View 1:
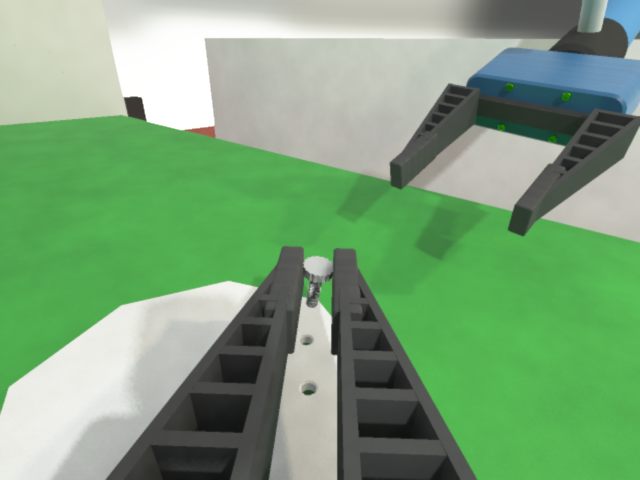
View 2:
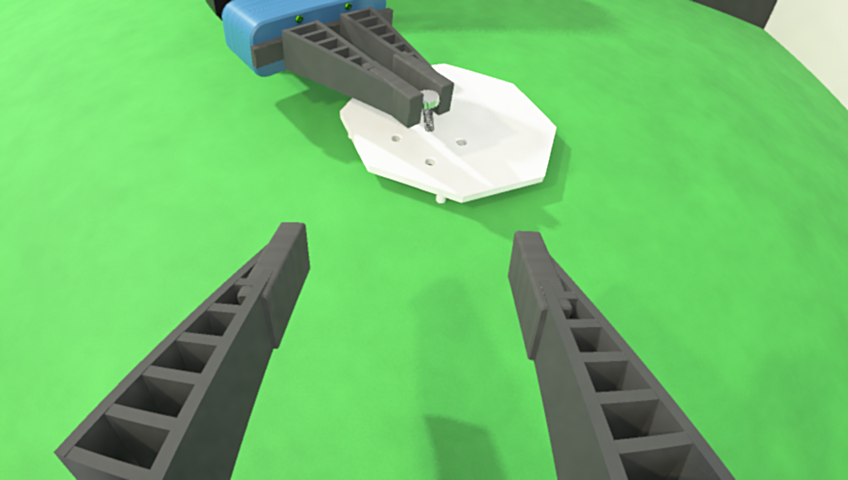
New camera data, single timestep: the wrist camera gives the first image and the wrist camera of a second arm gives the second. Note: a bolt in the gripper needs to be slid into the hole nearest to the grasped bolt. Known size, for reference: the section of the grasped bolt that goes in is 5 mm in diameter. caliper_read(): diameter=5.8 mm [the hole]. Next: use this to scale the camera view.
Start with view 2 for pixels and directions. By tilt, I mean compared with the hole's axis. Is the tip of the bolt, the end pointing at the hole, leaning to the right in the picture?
Yes

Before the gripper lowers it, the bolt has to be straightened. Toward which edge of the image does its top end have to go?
Right

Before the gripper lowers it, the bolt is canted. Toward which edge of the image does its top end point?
Left

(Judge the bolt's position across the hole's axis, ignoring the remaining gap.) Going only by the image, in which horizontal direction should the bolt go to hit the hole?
Rightward
